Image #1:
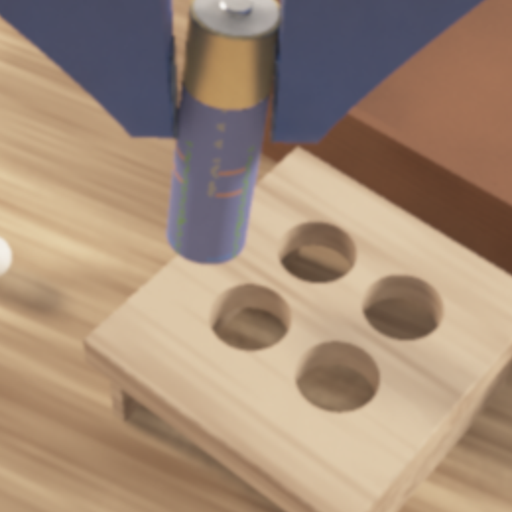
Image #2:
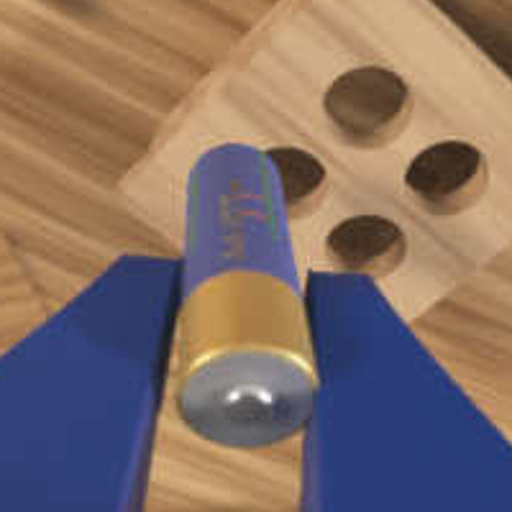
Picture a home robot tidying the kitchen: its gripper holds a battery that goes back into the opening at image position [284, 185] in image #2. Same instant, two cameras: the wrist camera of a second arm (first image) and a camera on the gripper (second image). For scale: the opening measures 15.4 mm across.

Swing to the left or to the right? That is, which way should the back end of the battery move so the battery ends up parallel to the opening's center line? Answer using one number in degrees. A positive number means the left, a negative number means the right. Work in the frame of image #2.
5
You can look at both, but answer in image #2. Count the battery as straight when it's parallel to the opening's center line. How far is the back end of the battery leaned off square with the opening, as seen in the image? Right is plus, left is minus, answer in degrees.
5°
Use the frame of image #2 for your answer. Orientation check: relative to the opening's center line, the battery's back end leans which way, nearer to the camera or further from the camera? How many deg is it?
5° nearer
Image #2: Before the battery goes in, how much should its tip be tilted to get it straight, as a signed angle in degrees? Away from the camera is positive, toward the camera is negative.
-5°
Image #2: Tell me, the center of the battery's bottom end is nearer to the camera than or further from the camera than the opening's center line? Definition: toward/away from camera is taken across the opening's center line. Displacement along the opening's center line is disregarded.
Nearer
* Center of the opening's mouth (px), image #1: x=250, y=316
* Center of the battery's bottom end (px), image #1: x=206, y=237
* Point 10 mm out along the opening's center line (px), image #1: x=251, y=284
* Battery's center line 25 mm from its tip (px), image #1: x=219, y=132
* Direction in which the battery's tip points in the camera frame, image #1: [-0.11, 0.67, 0.74]
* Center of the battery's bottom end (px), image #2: x=233, y=184
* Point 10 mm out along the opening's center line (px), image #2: x=284, y=216
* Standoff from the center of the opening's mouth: 13.6 mm
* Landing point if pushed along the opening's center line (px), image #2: x=239, y=144
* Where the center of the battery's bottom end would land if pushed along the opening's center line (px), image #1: x=206, y=283
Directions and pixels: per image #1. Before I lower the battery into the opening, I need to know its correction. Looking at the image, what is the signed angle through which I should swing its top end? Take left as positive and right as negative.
5°
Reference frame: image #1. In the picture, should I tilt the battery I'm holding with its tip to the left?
No
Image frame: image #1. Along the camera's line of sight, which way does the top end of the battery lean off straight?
Away from the camera
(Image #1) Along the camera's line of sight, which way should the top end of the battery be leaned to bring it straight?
Toward the camera
